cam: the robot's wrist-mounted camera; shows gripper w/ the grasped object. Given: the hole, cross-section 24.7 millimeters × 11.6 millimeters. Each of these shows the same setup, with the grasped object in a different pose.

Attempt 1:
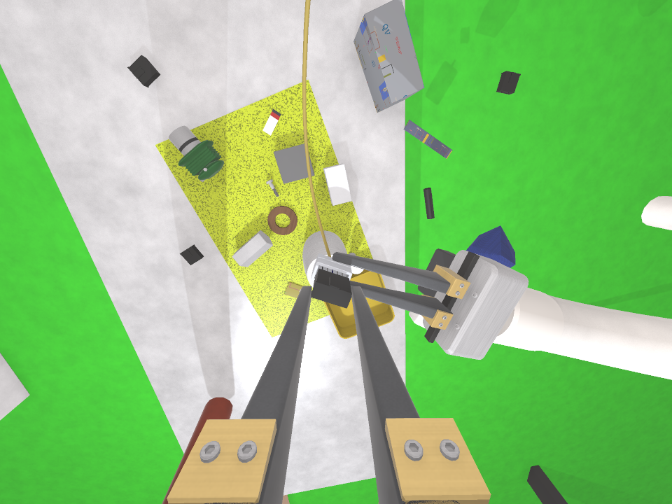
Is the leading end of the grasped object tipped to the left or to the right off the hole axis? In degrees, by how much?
0.0 degrees

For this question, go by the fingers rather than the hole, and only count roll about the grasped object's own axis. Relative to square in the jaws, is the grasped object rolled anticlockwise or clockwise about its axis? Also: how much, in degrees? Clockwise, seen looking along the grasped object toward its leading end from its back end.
clockwise, 19.0 degrees

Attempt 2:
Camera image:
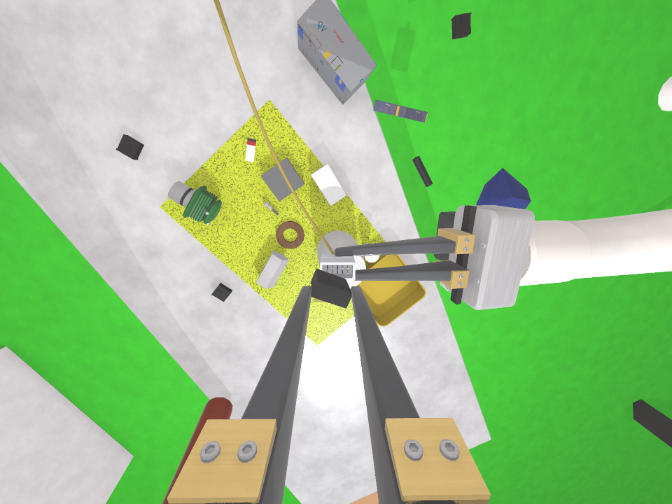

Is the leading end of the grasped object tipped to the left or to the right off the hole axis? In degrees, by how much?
left, 6.0 degrees

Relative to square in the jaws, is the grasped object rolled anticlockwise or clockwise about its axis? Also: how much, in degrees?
clockwise, 22.7 degrees
